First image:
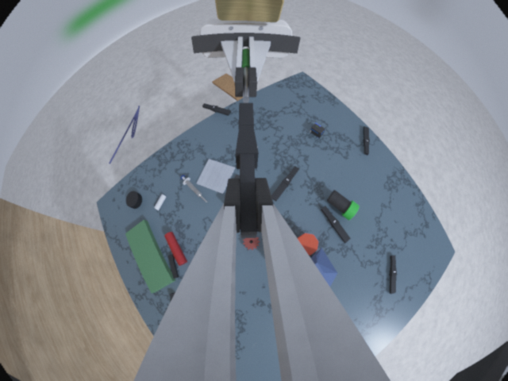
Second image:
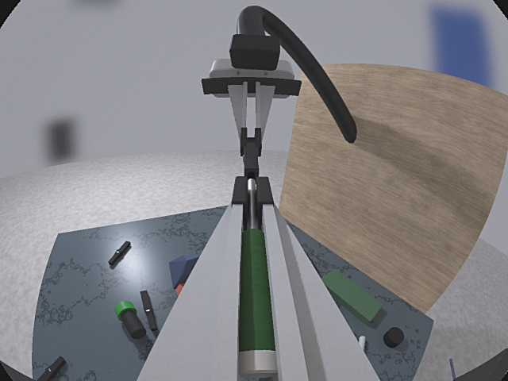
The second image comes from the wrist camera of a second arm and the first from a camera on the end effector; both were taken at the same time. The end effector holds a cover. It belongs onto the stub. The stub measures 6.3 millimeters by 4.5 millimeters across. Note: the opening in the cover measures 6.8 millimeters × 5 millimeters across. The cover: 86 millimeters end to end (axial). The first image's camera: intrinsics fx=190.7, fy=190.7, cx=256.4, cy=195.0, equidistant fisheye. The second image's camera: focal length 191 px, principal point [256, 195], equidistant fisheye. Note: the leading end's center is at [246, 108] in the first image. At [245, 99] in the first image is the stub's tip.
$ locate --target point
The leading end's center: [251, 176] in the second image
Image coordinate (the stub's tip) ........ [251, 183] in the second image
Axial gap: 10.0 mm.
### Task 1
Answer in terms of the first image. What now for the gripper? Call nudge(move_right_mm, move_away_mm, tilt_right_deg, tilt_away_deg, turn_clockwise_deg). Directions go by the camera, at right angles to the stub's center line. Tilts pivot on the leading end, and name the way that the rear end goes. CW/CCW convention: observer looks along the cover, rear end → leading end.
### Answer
nudge(0.0, 0.0, 0, 0, 0)
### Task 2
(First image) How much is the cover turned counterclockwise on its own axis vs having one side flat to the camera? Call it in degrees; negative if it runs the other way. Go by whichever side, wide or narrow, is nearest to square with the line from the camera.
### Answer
-1.1
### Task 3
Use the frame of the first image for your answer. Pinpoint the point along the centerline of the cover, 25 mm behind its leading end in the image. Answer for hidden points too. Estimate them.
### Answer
[246, 134]
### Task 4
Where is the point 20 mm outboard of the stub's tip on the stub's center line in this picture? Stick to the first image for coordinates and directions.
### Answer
[246, 118]
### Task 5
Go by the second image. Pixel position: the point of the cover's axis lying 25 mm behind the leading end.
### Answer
[251, 163]
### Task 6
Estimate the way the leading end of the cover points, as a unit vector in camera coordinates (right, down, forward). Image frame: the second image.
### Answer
[0.03, 0.49, -0.87]
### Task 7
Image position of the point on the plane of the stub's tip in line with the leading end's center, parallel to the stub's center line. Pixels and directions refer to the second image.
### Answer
[251, 183]
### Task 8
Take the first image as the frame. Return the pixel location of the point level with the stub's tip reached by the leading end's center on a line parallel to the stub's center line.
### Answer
[245, 99]
